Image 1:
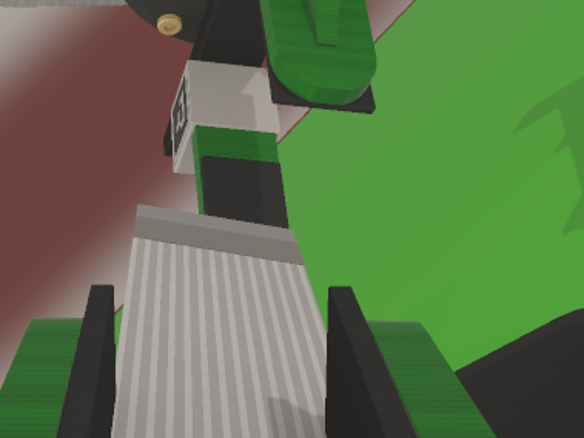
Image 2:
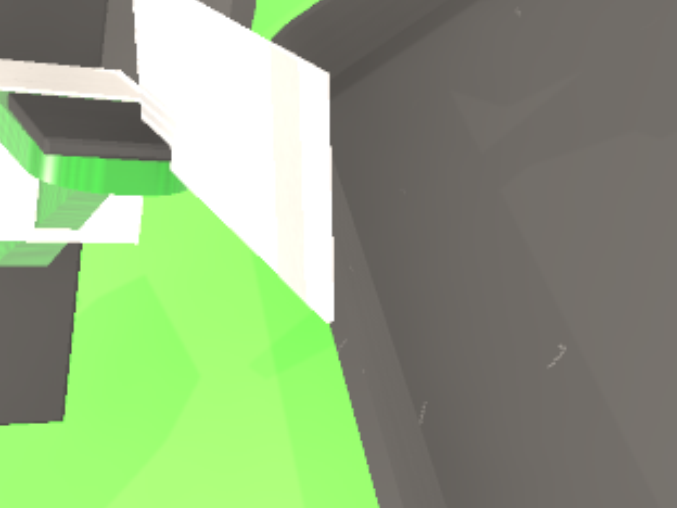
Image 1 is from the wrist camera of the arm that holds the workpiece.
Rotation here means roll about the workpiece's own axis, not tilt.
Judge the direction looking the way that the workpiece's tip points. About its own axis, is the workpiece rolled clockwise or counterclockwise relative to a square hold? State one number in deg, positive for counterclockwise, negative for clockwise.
-10
